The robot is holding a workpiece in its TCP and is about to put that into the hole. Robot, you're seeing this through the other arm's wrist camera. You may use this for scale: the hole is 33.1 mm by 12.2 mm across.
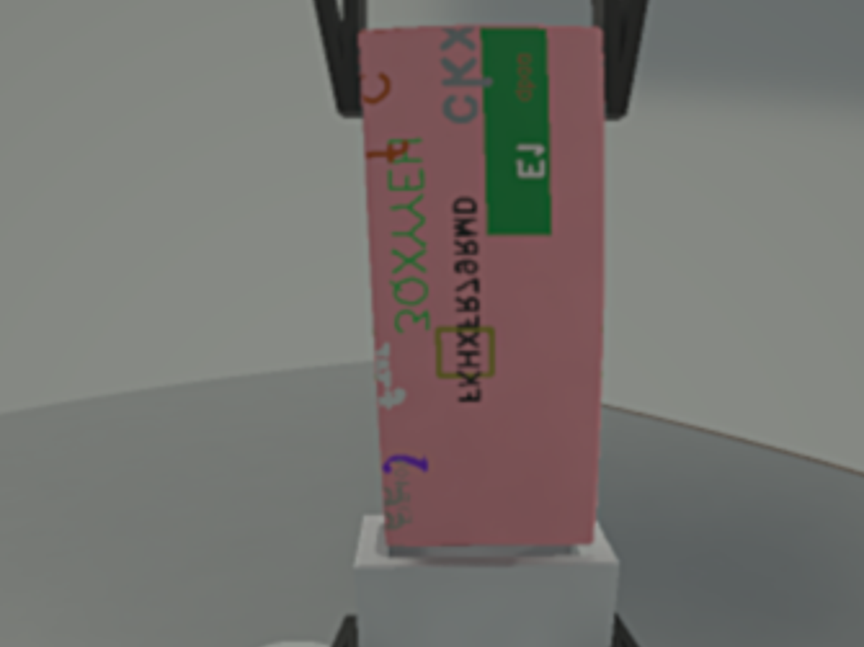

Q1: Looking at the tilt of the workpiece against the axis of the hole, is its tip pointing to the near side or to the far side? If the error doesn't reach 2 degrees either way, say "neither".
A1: neither
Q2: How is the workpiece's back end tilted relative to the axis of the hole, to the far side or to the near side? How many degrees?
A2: Near side, 1.3 degrees
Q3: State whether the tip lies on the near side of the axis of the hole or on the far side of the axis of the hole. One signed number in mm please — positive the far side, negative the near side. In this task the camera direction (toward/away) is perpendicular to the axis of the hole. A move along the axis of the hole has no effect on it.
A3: -10
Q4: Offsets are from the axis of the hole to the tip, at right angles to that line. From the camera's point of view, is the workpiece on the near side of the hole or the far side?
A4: The near side.
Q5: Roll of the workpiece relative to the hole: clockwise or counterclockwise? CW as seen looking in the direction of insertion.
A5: Clockwise
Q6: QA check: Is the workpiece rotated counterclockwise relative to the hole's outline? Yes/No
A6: No
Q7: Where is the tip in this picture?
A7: (489, 532)
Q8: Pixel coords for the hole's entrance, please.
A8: (483, 537)
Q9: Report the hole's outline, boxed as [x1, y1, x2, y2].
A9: [386, 523, 584, 552]
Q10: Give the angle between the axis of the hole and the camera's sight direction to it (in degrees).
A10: 66.9 degrees
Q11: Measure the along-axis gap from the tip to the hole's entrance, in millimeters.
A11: 5 mm
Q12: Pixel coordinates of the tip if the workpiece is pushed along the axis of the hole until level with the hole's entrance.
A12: (488, 561)
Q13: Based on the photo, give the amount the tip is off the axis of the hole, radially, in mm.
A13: 10 mm
